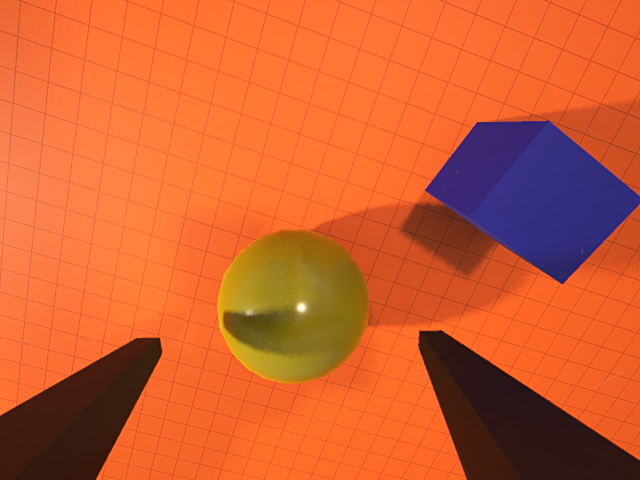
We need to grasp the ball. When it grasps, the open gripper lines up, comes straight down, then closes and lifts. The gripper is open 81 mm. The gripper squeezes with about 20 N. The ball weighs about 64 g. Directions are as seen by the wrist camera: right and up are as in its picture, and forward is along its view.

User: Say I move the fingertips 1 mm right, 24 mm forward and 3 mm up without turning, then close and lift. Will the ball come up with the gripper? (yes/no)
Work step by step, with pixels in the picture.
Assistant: Open fingertips: (191, 317) and (404, 312)
Their height above the table: 36 mm
Way in: clear.
The fingers overlap it by 23 mm from their tips.
Width at the pads: 56 mm
Once gripped, the pads press on it about 10° from head-on.
Weight: about 64 g
Center of mass: (294, 303), 2 mm horizontally from the middle of where it's gripped
The pads can hold that.
Answer: yes
